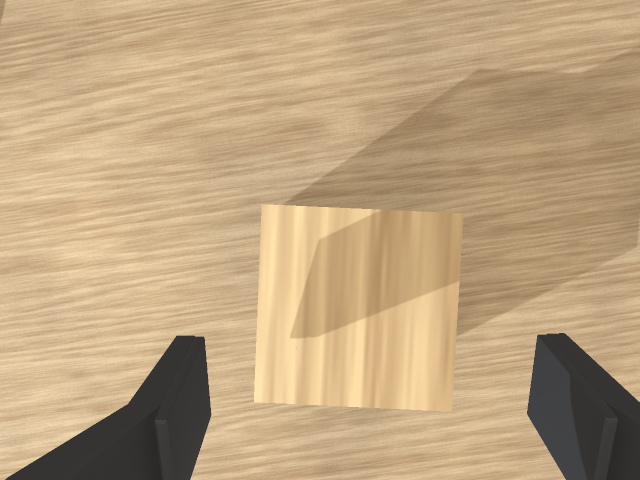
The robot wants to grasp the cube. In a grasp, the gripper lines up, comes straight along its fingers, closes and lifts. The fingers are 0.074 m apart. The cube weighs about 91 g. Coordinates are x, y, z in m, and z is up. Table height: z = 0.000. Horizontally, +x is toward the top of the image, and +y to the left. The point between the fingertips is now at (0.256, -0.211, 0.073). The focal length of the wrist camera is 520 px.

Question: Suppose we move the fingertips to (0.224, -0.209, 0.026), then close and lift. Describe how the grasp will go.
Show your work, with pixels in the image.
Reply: Open fingertips: (235, 428) and (464, 427)
Their height above the table: 0.026 m
Way in: clear.
Between the pads: nothing. They close 0.006 m to the side of it.
Answer: The fingers miss it, and close on air.

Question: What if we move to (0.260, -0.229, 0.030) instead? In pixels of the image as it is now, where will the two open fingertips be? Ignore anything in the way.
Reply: (297, 318) and (535, 316)

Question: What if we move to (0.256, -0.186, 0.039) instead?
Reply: (151, 339) and (400, 338)

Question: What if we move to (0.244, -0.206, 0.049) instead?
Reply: (211, 389) and (478, 387)

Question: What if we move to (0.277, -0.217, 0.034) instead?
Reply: (255, 265) and (499, 263)
